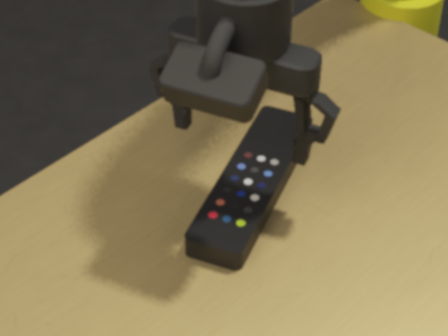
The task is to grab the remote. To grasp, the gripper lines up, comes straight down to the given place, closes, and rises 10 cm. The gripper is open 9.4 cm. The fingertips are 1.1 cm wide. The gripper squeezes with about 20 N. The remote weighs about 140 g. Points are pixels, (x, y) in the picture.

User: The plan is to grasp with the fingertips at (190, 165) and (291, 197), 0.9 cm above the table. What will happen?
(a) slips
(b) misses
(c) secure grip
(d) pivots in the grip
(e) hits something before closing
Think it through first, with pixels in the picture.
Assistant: Way in: clear.
The fingers overlap it by 1.1 cm from their tips.
Width at the pads: 4.8 cm
Once gripped, the pads press on it head-on.
Weight: about 140 g
Center of mass: (252, 181), 0.3 cm horizontally from the middle of where it's gripped
The pads can hold that.
Answer: c
